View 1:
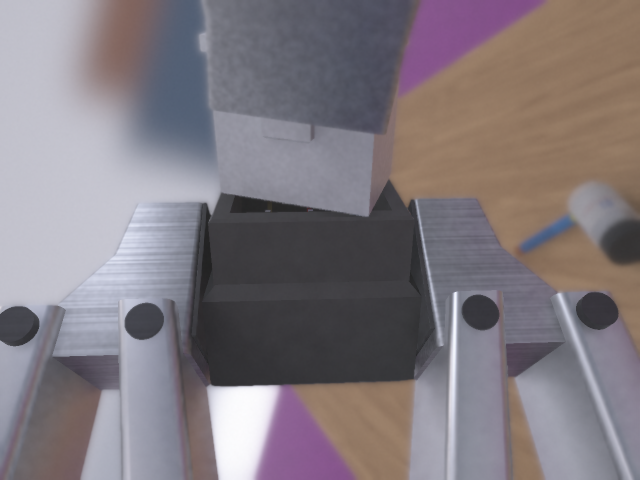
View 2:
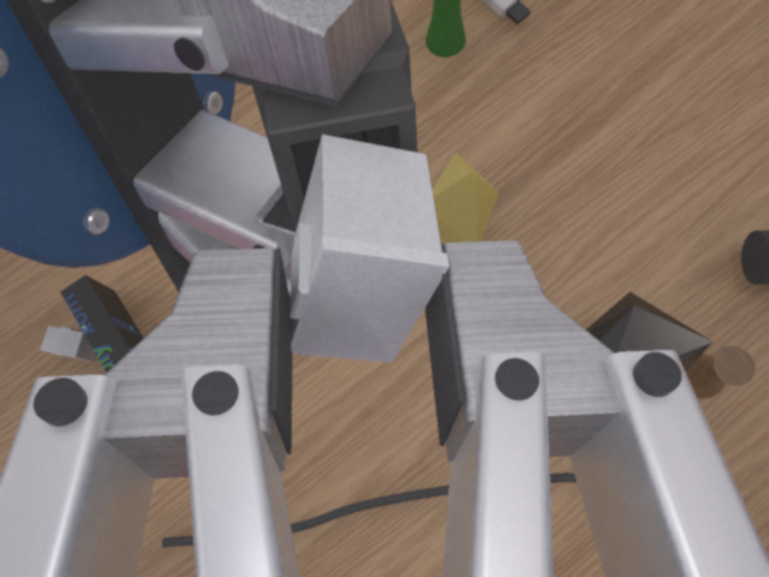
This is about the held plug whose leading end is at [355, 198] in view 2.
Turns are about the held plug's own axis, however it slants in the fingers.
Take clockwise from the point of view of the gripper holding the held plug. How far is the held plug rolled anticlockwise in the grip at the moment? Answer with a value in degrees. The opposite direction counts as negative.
-14.9

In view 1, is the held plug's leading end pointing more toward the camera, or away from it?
Away

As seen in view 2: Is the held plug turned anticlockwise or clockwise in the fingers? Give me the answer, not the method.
Clockwise

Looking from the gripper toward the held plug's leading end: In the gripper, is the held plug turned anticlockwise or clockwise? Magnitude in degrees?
Clockwise, 14.9 deg

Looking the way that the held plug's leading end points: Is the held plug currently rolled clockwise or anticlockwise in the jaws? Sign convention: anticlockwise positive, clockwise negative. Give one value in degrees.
-14.9
